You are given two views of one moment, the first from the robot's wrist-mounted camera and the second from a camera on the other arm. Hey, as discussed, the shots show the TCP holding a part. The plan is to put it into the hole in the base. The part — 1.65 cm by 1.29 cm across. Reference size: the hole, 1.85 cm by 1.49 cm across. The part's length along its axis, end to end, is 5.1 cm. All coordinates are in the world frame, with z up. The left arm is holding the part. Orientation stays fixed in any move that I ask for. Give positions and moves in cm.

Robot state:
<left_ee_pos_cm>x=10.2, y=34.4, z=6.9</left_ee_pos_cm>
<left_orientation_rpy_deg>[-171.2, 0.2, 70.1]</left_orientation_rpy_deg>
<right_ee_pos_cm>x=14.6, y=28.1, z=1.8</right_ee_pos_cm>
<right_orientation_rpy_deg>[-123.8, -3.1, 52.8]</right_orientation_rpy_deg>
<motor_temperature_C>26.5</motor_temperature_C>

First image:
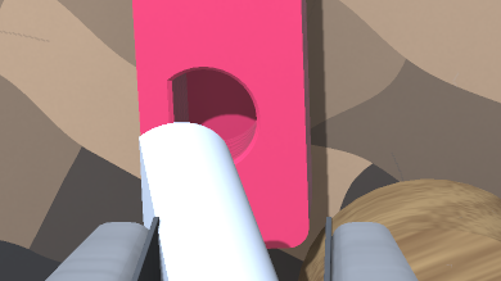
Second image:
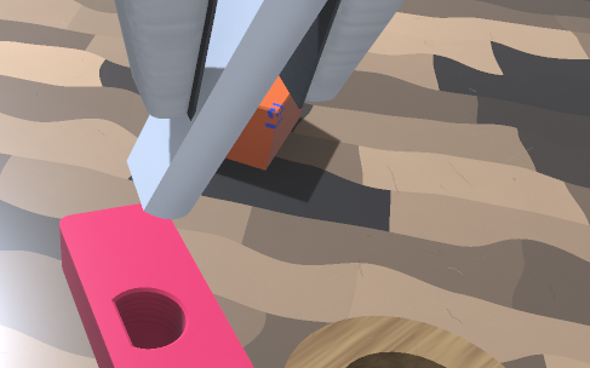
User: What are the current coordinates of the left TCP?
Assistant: x=10.2, y=34.4, z=6.9
